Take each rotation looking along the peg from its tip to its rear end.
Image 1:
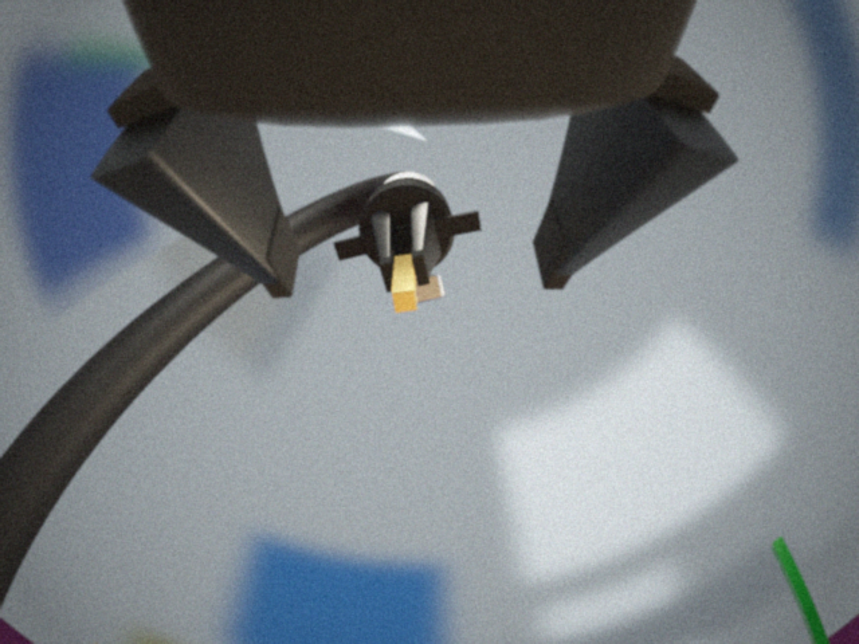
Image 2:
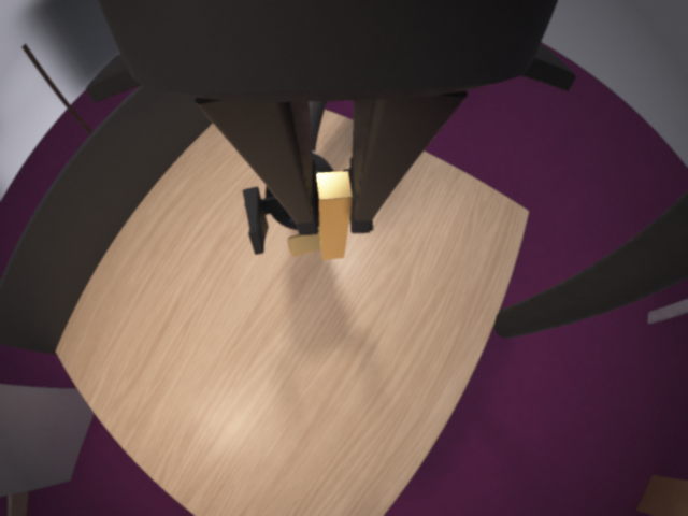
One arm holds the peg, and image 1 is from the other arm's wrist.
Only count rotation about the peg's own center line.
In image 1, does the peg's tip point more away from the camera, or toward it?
Toward
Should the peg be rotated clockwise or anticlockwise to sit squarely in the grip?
Anticlockwise
